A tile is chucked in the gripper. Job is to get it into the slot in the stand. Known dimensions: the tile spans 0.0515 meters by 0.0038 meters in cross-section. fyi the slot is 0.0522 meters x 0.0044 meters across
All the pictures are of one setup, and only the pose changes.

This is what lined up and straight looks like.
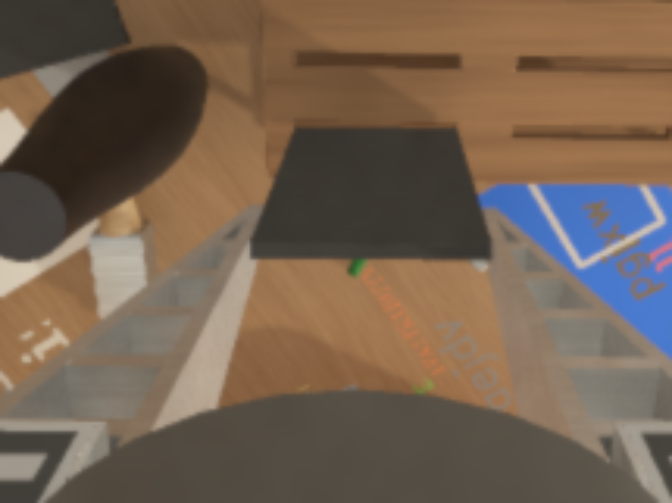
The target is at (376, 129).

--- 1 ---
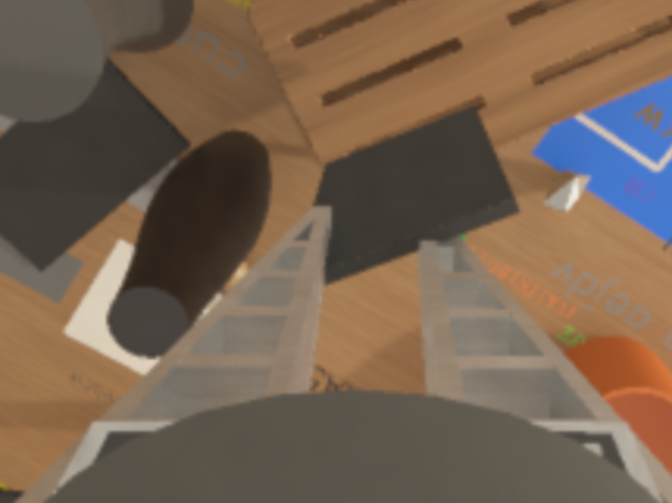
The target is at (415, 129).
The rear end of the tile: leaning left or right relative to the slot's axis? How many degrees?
1 deg left

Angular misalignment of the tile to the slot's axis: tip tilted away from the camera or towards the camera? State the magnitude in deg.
2 deg away

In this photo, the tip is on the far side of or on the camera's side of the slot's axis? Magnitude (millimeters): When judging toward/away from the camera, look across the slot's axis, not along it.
5 mm to the camera's side

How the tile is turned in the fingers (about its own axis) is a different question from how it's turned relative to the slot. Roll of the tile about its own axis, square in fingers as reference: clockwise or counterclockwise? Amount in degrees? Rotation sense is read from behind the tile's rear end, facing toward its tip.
23 deg counterclockwise

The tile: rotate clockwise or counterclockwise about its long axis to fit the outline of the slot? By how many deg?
1 deg counterclockwise

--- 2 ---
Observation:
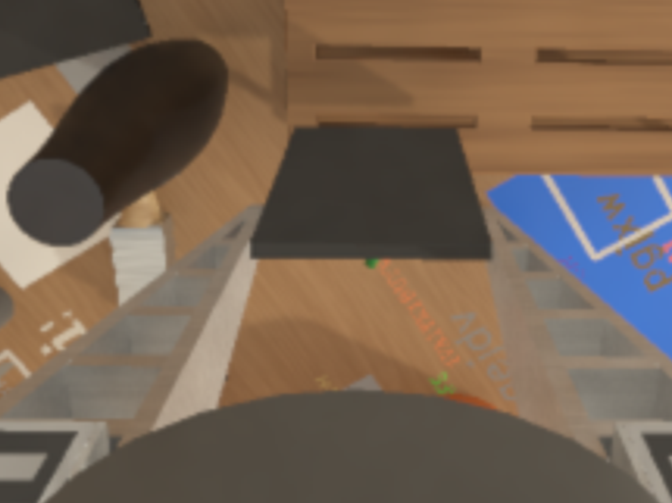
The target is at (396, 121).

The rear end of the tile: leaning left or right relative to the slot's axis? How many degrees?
0 deg

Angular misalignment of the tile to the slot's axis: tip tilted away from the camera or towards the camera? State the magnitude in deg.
0 deg

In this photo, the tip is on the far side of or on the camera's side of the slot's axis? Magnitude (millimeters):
1 mm to the far side

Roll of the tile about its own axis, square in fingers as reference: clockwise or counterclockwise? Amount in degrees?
0 deg

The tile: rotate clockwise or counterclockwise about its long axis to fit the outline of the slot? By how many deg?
0 deg

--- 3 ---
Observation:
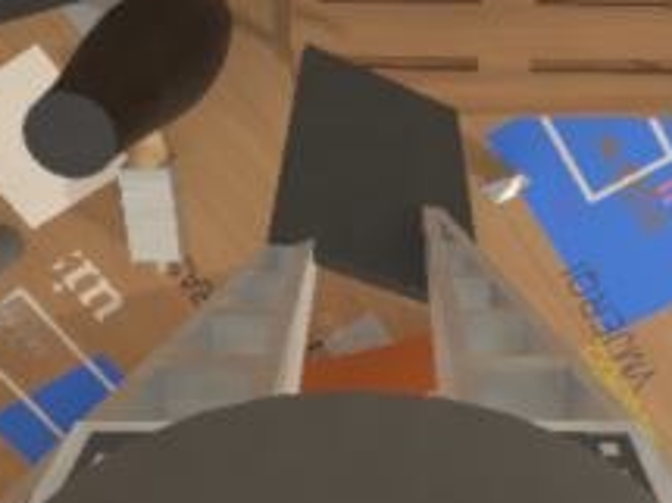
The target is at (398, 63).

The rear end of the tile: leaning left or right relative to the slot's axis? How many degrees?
0 deg

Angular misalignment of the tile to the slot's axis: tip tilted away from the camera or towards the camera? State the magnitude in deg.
13 deg towards

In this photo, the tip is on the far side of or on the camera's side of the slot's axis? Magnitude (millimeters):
0 mm

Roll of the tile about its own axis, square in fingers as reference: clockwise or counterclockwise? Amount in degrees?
26 deg clockwise

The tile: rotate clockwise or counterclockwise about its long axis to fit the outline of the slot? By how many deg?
26 deg counterclockwise

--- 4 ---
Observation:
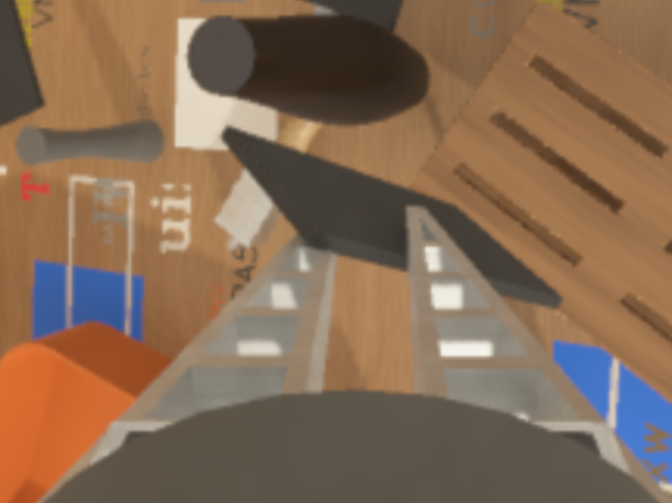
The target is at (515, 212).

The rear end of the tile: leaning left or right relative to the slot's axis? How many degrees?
24 deg left

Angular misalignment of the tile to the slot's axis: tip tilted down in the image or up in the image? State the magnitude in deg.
18 deg down

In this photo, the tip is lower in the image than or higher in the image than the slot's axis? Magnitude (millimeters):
8 mm lower

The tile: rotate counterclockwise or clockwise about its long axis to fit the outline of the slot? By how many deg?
6 deg clockwise

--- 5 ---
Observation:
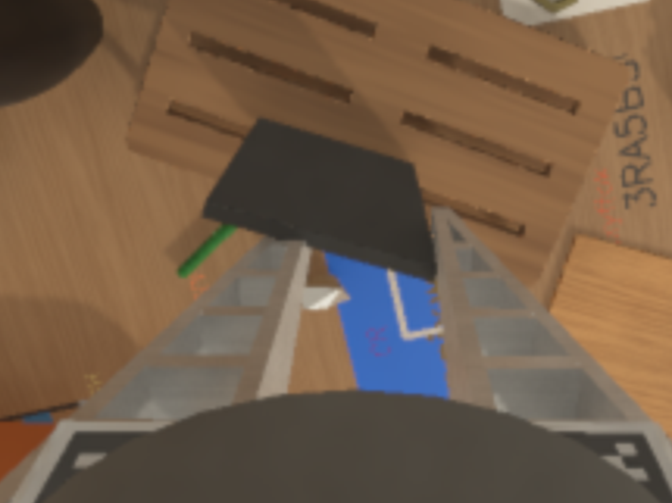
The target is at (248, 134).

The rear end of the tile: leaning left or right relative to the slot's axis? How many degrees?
0 deg

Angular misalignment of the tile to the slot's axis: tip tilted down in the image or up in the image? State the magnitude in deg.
0 deg

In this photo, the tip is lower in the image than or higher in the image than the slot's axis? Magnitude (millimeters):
4 mm lower

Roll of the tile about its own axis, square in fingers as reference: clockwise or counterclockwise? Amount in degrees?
17 deg clockwise

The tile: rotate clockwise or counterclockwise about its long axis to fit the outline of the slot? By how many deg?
3 deg clockwise

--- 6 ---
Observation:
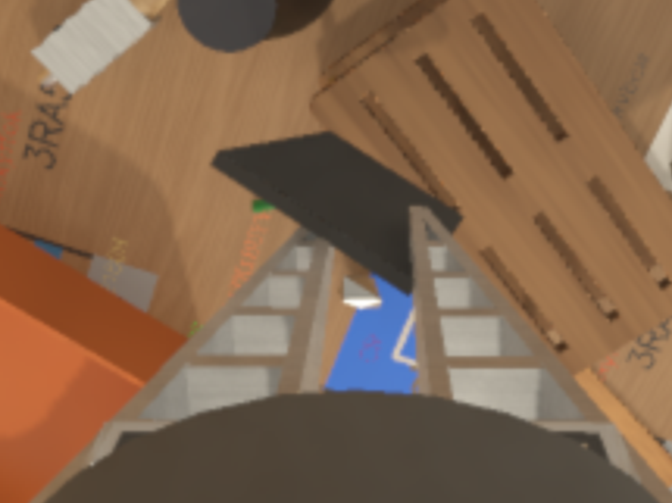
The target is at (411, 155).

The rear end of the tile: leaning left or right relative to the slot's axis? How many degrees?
11 deg left

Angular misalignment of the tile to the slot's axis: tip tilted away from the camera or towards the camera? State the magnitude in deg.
15 deg away

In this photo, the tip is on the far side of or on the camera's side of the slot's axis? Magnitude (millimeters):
1 mm to the far side

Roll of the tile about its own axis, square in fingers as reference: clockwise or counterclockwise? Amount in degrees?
31 deg clockwise

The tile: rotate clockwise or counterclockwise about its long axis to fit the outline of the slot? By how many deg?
23 deg clockwise

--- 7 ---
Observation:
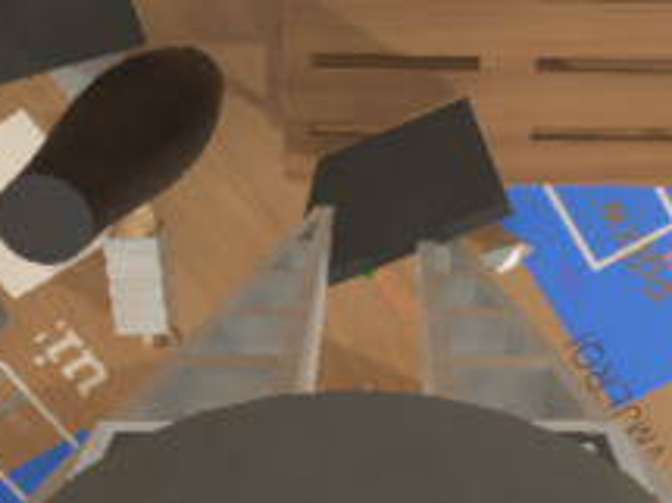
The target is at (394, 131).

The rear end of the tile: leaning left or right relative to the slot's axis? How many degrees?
0 deg

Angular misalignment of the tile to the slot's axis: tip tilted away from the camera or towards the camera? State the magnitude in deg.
0 deg

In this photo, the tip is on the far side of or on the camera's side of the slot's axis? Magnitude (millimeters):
0 mm

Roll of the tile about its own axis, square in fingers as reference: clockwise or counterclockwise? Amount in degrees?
24 deg counterclockwise

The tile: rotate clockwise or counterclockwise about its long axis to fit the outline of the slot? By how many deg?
24 deg clockwise
